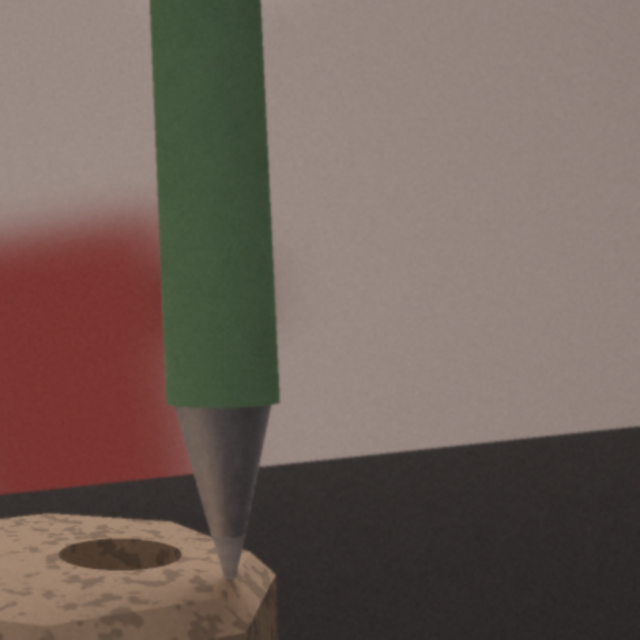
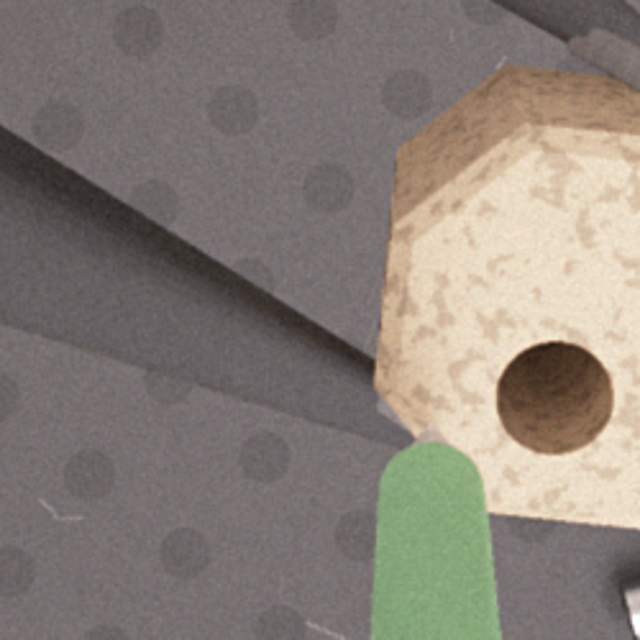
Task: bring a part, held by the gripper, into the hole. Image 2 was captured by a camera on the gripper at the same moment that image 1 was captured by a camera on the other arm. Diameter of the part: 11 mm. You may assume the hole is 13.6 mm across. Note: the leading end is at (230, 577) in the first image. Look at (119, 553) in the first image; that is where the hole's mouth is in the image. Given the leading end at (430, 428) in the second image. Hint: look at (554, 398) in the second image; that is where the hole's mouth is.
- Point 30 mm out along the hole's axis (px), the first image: (111, 283)
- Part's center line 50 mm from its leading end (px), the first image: (207, 74)
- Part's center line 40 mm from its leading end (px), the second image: (434, 604)
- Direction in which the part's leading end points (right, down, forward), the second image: [0.00, -0.11, 0.99]
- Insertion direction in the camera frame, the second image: [0.00, -0.12, 0.99]
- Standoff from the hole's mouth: 0.2 mm
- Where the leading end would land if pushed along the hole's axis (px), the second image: (430, 428)
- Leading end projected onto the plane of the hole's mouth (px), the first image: (230, 579)

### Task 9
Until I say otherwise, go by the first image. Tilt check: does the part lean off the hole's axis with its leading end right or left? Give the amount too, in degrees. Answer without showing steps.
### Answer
0°

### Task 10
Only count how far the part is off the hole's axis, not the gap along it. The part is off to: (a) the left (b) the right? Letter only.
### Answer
b

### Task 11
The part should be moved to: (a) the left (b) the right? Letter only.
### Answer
a

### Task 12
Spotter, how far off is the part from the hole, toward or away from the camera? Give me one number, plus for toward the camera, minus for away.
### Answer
+9.2 mm

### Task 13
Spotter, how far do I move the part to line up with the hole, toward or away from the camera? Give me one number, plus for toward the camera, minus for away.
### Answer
-9.2 mm

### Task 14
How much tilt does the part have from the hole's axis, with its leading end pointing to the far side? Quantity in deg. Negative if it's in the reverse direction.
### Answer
0

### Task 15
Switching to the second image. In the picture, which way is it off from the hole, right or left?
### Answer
left

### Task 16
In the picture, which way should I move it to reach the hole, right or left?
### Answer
right
